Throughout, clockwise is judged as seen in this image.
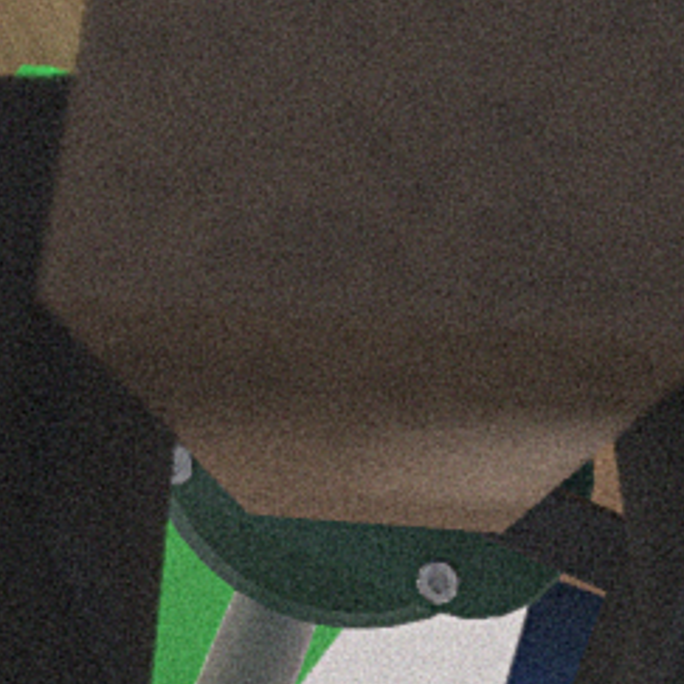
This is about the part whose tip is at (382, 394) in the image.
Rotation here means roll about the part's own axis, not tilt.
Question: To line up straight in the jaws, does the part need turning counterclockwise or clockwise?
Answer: counterclockwise
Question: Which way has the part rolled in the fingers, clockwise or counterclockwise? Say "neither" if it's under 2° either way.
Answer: clockwise
